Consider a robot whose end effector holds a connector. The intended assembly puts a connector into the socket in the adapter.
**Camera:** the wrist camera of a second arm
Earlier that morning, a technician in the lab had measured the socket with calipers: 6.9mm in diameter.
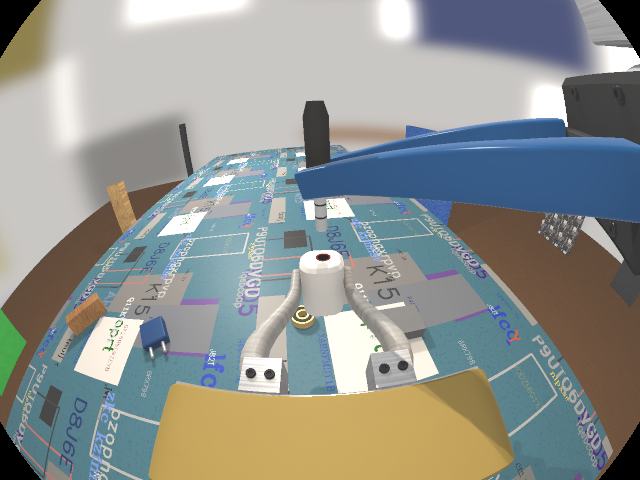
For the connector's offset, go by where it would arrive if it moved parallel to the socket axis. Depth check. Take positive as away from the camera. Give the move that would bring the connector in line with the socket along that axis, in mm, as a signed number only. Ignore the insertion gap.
+3
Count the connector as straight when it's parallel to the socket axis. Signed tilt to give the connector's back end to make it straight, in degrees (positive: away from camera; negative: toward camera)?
+8.8°
